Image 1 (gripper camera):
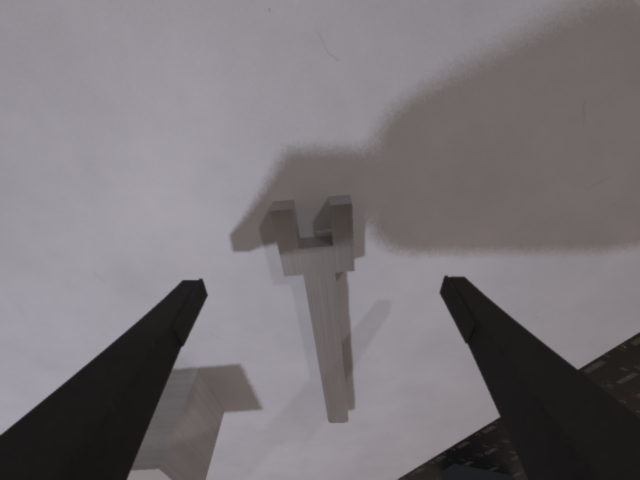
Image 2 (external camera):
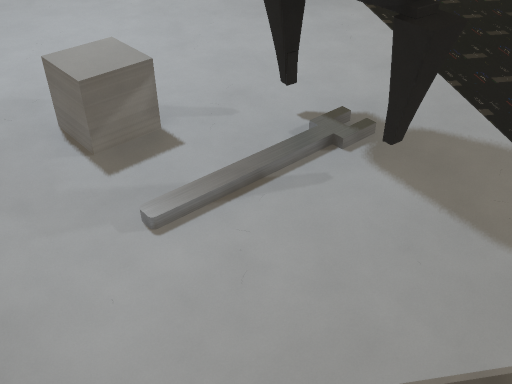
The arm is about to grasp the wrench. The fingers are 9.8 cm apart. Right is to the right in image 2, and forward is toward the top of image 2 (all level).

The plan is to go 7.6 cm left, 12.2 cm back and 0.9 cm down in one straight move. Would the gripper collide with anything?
No.
